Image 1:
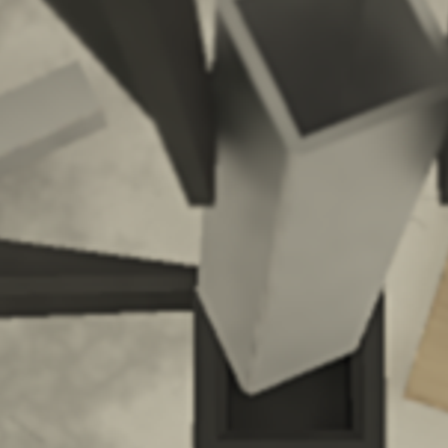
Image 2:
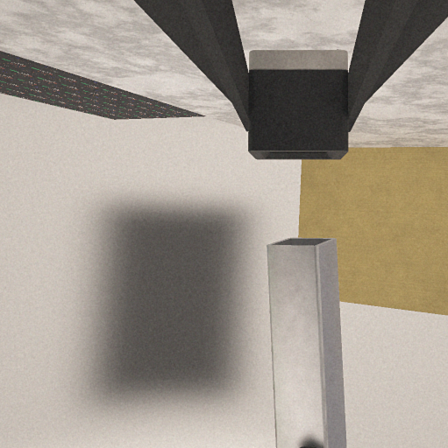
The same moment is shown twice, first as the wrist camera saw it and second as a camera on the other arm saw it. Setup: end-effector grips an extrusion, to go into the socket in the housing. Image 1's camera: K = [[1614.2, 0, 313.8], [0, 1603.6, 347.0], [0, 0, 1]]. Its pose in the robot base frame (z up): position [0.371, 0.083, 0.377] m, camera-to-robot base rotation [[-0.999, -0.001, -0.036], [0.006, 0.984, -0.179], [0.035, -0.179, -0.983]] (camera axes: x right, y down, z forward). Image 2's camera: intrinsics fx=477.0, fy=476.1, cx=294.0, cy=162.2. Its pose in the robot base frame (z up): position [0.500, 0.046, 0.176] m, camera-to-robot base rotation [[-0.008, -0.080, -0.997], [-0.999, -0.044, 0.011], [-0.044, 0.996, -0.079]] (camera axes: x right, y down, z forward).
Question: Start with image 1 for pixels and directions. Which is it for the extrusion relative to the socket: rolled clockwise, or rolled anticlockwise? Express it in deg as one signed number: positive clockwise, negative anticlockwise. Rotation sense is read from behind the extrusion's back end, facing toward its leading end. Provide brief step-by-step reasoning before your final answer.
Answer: Across its leading end, its midline runs from (220, 340) to (334, 292)
Matched to the socket, that would run from (214, 315) to (340, 317)
So it's rolled about 25° anticlockwise
=> -25
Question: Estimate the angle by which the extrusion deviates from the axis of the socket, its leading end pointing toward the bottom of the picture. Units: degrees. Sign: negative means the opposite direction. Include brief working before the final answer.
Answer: Leading end at (277, 316)
50 mm back along its center line: (314, 157)
If it were straight, that would be at (282, 183)
The difference has a component of 26.3 px toward the top of the picture
At about 10.54 px/mm, that's 26.3 / 10.54 = 2.5 mm
Its back end leans asin(2.5 / 50) = 3° that way, so its leading end points toward the bottom of the picture
=> 3
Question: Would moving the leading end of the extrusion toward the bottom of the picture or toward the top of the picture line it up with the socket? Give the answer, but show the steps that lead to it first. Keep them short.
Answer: Leading end at (277, 316), socket at (289, 367)
Gap along the axis ≈ 23.8 mm
Pushed straight in, it lands at (276, 358)
Its miss has a component of 8.2 px toward the top of the picture
Scale that way ≈ 7.25 px/mm
Offset = 8.2 / 7.25 = 1.1 mm
=> down
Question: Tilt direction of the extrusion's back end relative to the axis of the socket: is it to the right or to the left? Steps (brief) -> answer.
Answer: Leading end at (277, 316)
50 mm back along its center line: (314, 157)
If it were straight, that would be at (282, 183)
The difference has a component of 31.8 px to the right
At about 11.16 px/mm, that's 31.8 / 11.16 = 2.8 mm
Its back end leans asin(2.8 / 50) = 3° that way, so its leading end points to the left
=> right
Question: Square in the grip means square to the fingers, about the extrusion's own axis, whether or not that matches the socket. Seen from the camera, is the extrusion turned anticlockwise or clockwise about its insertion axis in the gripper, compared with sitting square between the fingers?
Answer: Anticlockwise
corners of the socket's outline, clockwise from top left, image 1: (226, 306), (351, 306), (353, 428), (226, 428)
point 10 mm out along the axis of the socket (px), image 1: (290, 350)
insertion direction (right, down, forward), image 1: [-0.03, 0.22, 0.97]
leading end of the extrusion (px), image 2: (302, 241)
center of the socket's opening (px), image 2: (298, 155)
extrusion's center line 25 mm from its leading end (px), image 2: (306, 333)
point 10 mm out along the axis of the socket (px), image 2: (298, 191)
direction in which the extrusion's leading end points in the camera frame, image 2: [-0.05, -1.00, 0.03]
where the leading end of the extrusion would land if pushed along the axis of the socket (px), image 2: (302, 155)
